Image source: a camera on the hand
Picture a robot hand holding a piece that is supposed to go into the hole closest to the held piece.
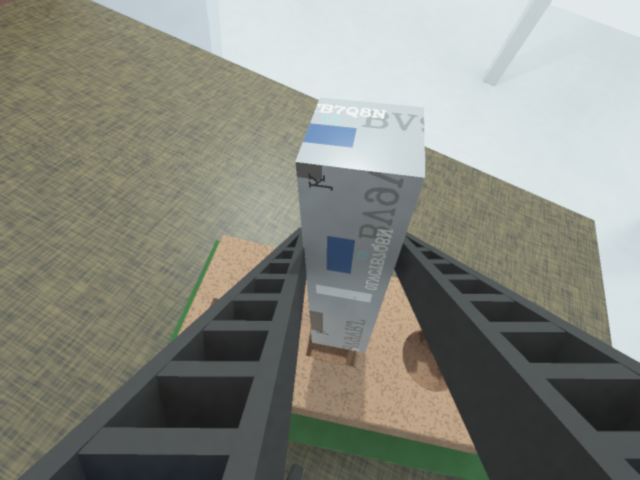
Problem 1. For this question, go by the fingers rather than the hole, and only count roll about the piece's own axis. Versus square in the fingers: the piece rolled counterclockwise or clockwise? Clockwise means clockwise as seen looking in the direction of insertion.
Clockwise

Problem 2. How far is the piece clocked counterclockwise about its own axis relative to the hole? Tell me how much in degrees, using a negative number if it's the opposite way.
-1

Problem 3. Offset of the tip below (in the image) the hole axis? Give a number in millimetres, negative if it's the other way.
-2.0

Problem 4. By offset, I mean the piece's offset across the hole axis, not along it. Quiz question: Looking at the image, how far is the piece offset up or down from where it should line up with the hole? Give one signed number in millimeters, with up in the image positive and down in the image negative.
+2.0 mm

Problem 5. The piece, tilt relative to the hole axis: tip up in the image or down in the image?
Down

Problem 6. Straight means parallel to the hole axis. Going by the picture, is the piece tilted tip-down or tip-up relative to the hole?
tip-down

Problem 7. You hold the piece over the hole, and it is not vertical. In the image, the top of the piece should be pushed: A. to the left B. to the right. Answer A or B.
B

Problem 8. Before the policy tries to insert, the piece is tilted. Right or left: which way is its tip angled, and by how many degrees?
Right, 10 degrees
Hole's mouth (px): [334, 336]
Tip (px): [342, 322]
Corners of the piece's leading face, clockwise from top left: [322, 294], [370, 303], [365, 352], [311, 342]
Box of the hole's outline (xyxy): [306, 308, 359, 366]
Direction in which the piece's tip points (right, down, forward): [0.01, 0.62, 0.79]
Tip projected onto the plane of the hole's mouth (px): [334, 332]
